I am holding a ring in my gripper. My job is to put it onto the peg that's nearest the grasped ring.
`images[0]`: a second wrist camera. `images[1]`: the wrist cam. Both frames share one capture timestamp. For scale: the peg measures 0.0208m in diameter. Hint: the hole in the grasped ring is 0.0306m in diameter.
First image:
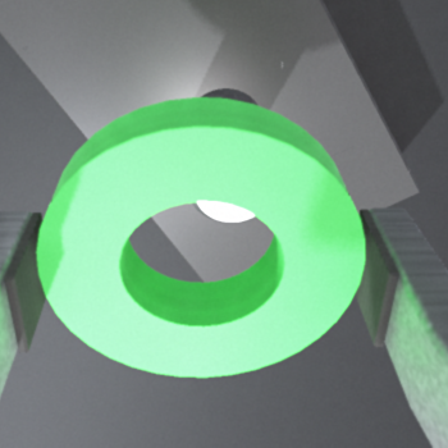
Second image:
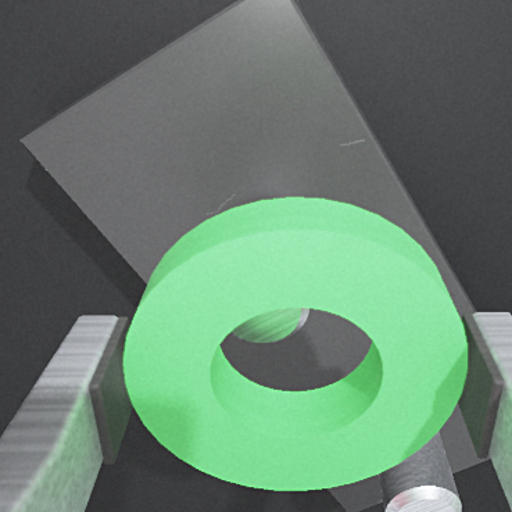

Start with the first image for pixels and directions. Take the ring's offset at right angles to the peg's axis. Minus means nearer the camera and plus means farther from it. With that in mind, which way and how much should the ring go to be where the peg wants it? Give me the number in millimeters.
-1.5 mm

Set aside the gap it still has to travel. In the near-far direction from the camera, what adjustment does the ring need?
Move it nearer the camera.

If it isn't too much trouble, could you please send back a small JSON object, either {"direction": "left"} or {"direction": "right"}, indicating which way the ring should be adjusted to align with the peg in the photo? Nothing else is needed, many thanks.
{"direction": "right"}

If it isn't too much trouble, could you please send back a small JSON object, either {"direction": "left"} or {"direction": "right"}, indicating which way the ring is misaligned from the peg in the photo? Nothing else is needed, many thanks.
{"direction": "left"}
